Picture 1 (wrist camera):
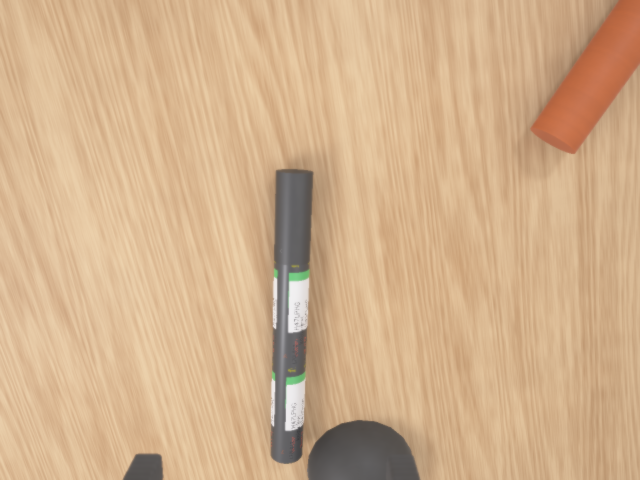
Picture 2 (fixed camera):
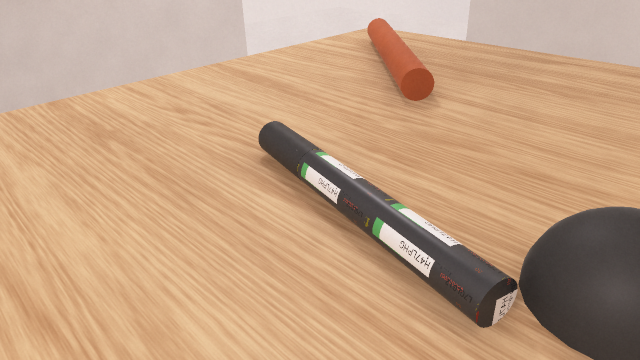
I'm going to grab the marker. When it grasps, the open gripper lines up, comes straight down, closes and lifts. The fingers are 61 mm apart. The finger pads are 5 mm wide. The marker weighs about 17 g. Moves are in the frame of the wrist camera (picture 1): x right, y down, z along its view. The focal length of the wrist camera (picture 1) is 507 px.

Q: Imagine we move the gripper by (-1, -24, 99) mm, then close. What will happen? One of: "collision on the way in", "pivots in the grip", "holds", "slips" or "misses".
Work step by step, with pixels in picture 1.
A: Open fingertips: (226, 321) and (356, 322)
Their height above the table: 5 mm
Way in: clear.
The fingers overlap it by 11 mm from their tips.
Width at the pads: 15 mm
Once gripped, the pads press on it head-on.
Weight: about 17 g
Center of mass: (290, 321), 1 mm horizontally from the middle of where it's gripped
The pads can hold that.
Answer: holds
